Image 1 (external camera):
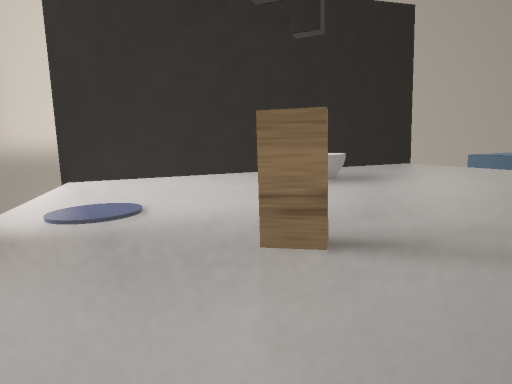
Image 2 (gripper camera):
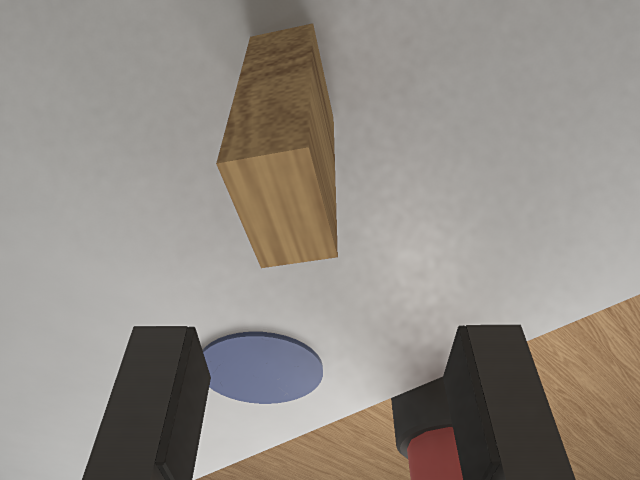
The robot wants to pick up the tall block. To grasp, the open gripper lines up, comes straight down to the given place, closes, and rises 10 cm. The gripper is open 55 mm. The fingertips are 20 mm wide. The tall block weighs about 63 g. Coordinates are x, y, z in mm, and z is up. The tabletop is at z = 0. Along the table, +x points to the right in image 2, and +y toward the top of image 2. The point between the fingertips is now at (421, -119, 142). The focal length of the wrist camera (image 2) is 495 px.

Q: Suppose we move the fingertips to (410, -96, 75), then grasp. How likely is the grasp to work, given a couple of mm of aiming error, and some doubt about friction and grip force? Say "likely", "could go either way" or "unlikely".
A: could go either way
